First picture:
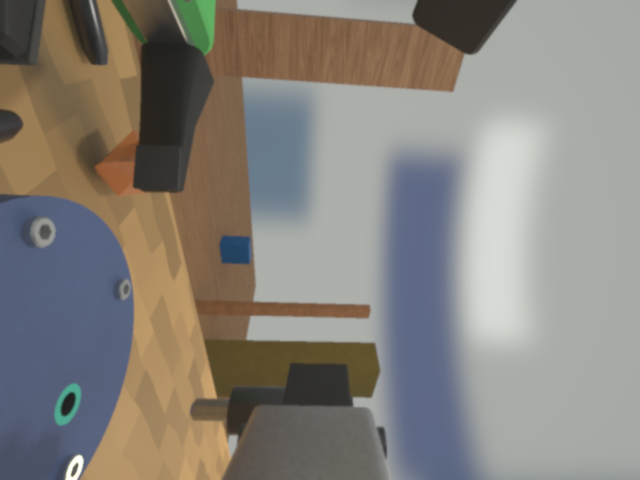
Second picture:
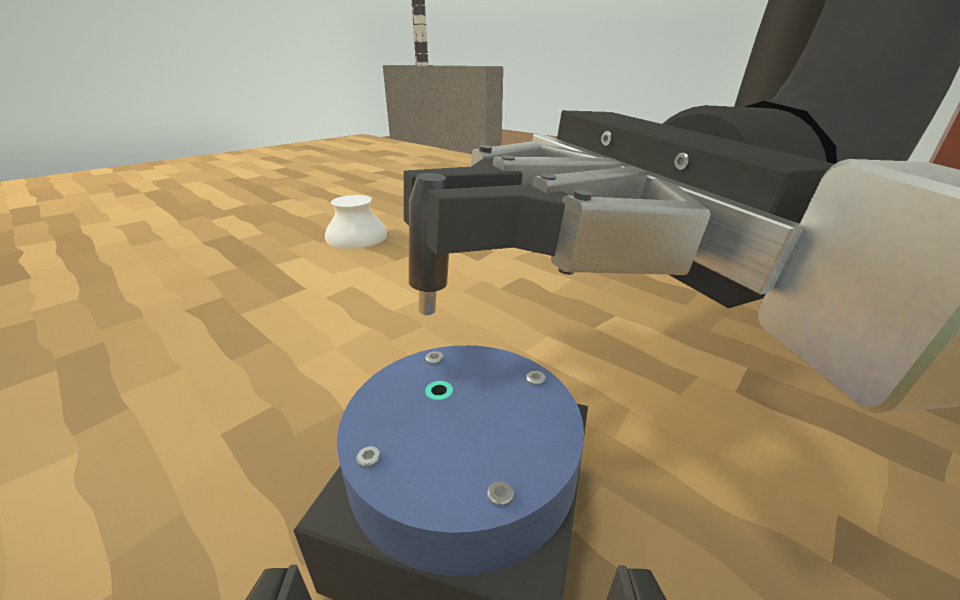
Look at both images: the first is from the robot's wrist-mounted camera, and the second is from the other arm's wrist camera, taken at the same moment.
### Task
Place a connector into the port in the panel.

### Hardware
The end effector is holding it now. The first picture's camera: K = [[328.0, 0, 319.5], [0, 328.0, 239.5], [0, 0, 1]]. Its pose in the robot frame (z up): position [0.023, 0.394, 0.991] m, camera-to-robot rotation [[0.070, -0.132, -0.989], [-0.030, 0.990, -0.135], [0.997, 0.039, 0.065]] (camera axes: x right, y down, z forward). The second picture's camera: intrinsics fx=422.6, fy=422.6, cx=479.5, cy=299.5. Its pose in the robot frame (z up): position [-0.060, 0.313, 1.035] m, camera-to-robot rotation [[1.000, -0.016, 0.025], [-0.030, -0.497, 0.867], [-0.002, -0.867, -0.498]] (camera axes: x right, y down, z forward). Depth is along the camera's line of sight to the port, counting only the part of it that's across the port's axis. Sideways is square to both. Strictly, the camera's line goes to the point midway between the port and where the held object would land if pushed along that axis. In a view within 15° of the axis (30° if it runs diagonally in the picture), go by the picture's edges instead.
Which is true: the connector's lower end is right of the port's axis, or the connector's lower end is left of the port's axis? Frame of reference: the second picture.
left
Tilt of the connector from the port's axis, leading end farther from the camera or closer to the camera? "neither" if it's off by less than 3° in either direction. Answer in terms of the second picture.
neither
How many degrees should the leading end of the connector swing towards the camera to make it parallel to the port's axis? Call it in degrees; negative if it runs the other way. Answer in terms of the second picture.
+2
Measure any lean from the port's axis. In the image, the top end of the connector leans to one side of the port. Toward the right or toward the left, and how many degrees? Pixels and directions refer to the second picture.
Toward the right, 5°
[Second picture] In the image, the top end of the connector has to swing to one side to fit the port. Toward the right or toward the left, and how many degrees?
Toward the left, 5°
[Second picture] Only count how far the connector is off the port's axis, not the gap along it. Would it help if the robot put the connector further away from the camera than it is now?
No
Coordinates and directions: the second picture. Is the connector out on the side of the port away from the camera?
Yes
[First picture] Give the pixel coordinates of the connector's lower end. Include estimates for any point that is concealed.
(193, 409)
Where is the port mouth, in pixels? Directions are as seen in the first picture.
(68, 404)
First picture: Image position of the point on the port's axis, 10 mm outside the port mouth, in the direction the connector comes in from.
(108, 404)
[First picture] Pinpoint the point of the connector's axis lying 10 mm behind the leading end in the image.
(229, 409)
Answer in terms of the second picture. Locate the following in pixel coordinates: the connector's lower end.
(426, 312)
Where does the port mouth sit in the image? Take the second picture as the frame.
(439, 390)
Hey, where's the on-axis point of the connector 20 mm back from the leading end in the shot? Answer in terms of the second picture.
(428, 255)
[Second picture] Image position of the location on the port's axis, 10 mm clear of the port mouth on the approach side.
(437, 367)
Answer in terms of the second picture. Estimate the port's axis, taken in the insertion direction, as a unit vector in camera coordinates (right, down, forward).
[0.00, 0.87, 0.50]
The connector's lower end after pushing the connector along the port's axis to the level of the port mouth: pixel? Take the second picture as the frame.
(432, 386)
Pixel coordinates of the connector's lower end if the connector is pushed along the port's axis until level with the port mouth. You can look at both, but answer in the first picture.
(73, 408)
